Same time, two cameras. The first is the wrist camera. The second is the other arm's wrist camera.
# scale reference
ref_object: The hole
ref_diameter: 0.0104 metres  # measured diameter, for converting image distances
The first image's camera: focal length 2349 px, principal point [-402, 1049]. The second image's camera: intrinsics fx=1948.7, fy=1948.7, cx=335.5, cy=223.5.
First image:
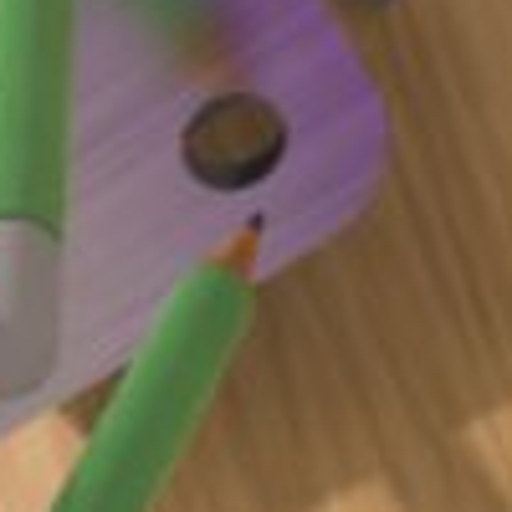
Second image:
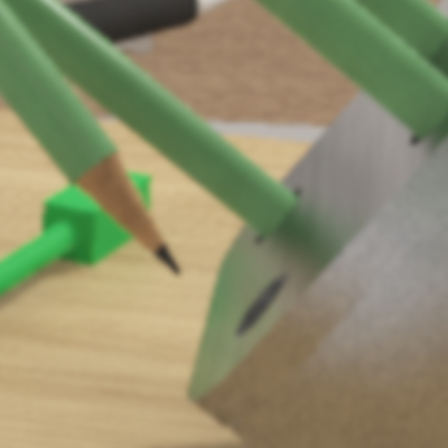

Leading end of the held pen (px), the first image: [259, 215]
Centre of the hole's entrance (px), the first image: [233, 142]
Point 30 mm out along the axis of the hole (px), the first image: [240, 294]
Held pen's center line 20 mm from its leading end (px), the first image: [204, 318]
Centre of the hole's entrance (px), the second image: [261, 304]
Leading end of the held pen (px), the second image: [179, 274]
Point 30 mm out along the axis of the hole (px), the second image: [77, 157]
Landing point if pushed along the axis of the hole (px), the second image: [243, 325]
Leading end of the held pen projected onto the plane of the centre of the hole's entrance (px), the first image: [256, 164]
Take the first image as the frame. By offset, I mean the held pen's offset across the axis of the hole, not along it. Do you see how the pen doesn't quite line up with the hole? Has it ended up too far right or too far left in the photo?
It's ended up too far right.
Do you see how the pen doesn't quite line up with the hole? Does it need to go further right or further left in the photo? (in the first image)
It needs to go further left.
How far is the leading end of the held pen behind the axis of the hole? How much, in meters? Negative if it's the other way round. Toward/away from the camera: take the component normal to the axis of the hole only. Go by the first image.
0.0027
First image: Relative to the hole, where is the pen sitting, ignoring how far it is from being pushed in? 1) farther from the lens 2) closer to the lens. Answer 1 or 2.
1
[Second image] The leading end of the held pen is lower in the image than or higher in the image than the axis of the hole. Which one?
Lower
